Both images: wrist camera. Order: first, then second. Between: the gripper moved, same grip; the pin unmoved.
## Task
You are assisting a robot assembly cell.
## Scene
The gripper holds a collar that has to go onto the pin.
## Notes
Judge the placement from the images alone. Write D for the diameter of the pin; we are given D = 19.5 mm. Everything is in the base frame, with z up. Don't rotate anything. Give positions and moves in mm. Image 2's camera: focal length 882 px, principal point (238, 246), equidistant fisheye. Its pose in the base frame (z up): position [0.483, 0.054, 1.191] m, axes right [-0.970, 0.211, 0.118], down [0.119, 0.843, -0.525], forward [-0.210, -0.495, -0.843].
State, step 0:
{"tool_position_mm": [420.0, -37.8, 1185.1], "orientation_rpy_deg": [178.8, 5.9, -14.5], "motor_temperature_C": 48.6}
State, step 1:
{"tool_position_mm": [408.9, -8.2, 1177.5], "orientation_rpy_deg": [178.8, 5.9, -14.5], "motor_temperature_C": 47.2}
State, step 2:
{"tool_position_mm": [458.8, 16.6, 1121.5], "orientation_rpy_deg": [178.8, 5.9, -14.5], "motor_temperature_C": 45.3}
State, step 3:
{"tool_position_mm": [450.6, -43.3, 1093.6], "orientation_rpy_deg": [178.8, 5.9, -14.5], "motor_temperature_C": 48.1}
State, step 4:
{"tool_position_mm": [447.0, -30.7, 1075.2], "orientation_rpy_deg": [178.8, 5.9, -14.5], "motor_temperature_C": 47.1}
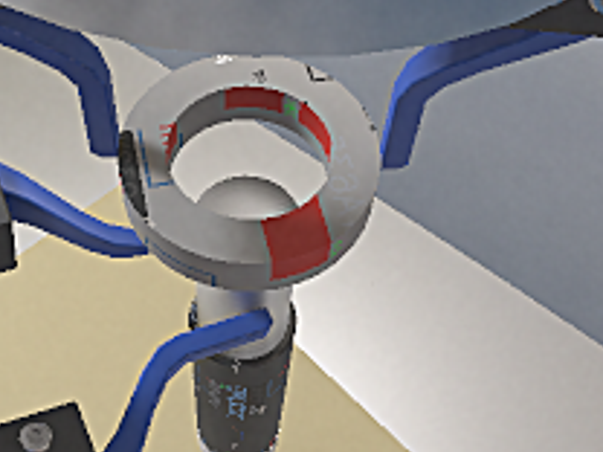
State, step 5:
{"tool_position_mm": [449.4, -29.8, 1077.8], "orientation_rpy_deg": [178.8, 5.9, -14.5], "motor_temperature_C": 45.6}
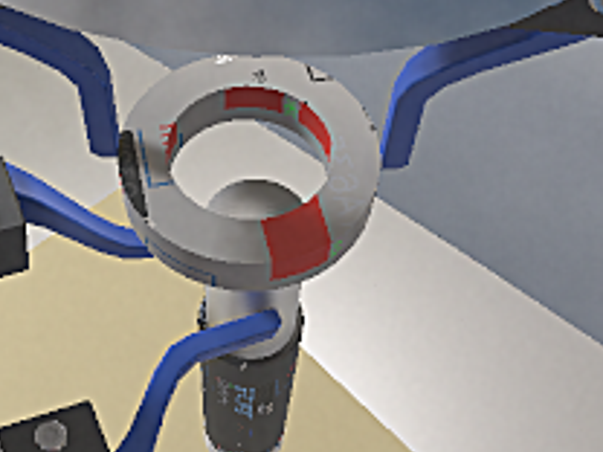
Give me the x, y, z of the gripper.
[449.4, -29.8, 1077.8]
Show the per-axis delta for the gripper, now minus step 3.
[-1.2, 13.5, -15.8]
